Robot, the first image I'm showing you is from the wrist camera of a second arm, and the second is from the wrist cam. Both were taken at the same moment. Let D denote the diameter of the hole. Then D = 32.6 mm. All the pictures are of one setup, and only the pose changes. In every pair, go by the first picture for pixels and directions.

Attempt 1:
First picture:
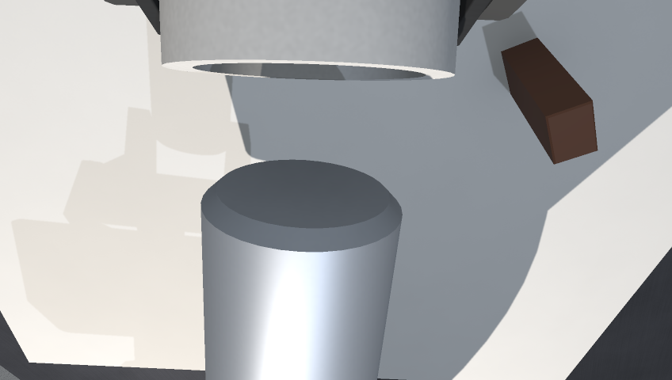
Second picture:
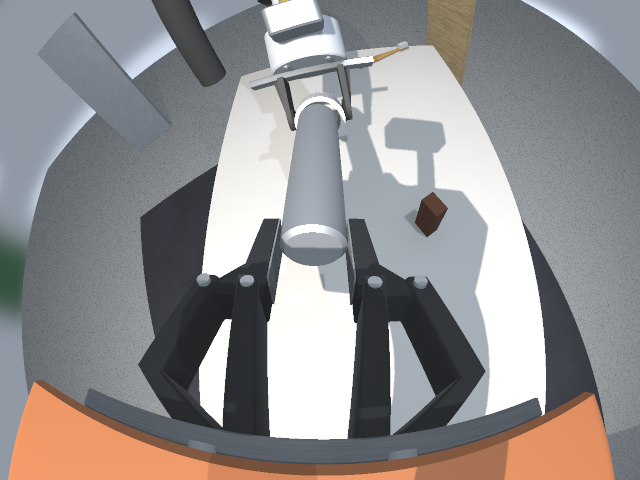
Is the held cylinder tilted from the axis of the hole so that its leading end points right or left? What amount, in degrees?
right, 3°
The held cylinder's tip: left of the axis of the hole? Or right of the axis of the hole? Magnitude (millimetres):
left, 0.7 mm
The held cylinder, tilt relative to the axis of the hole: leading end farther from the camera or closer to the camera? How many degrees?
closer, 12°
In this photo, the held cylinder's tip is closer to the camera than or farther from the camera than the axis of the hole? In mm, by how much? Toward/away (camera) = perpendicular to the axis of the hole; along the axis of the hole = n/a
closer, 4.9 mm
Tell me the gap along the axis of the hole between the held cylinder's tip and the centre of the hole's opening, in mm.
16.0 mm

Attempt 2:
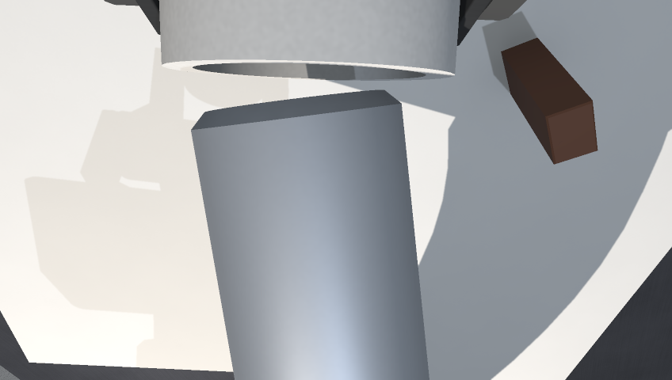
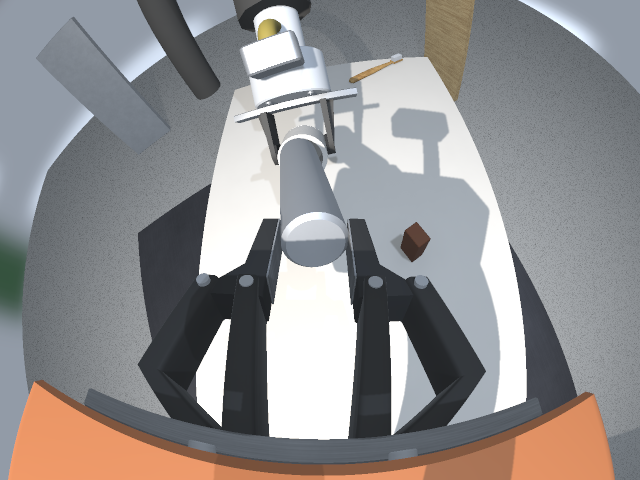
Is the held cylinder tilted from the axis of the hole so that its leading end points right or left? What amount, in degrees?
left, 9°
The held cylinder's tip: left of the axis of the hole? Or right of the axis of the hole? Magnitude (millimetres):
left, 2.1 mm
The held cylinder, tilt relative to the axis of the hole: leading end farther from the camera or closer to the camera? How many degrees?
farther, 1°
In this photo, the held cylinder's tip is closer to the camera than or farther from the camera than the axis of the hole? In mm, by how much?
closer, 5.2 mm
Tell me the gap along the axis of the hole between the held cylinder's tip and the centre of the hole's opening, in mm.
4.1 mm

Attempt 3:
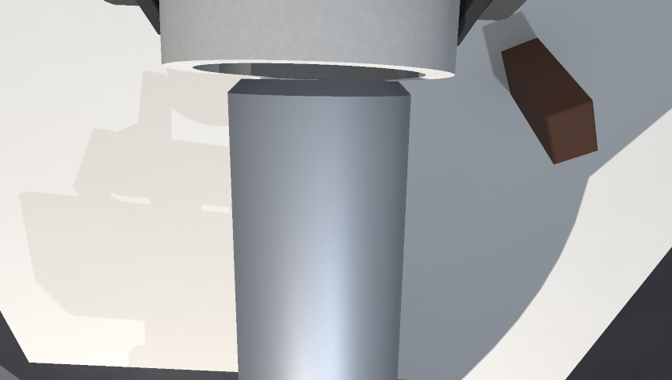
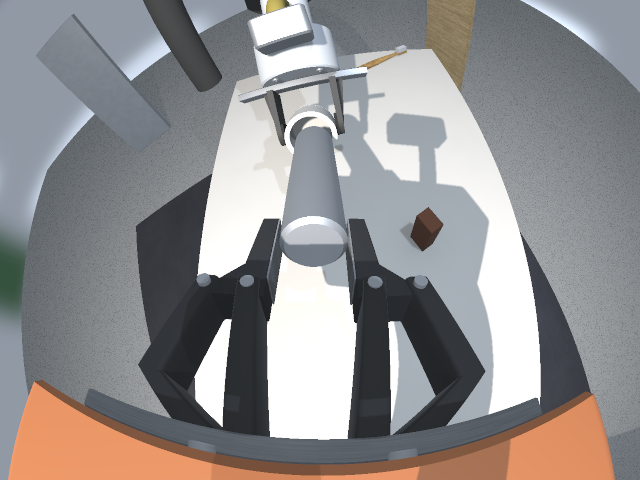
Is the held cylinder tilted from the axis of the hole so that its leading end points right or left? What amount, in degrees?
left, 1°
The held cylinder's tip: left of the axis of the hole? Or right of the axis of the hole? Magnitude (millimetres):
right, 1.3 mm
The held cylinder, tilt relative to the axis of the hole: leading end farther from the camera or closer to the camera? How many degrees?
closer, 3°
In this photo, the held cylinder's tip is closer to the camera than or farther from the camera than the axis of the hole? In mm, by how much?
farther, 4.7 mm
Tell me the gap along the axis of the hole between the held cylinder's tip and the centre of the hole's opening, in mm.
0.7 mm
